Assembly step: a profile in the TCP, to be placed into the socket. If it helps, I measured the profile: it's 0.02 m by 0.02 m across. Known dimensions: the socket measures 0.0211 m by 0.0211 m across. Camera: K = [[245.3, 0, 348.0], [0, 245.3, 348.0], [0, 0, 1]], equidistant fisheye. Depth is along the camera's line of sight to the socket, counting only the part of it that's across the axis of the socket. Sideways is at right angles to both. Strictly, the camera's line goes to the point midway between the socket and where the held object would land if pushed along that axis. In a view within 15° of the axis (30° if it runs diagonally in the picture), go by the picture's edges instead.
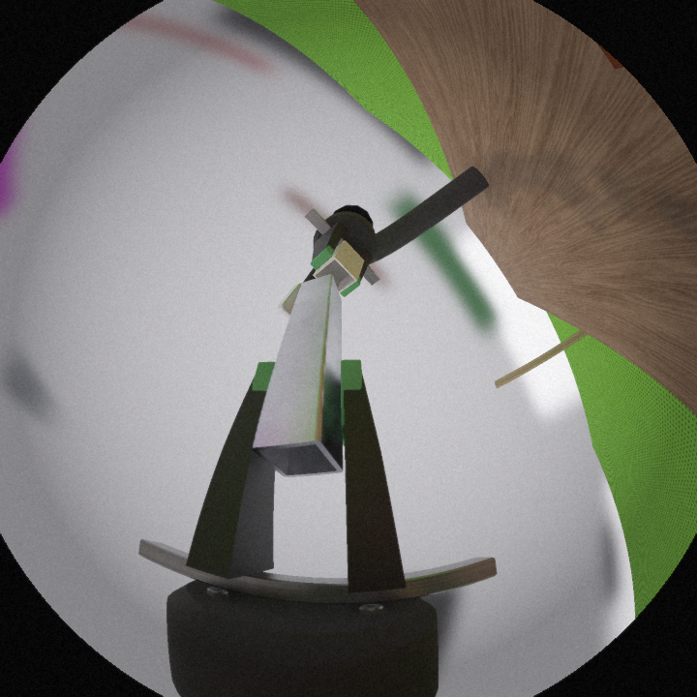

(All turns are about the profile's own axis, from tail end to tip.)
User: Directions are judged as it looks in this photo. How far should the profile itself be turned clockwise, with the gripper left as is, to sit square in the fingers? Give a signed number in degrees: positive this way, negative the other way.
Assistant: 15.2
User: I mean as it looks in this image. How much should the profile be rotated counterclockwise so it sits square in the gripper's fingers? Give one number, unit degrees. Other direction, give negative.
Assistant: -15.2
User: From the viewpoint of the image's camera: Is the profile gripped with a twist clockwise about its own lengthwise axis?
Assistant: no
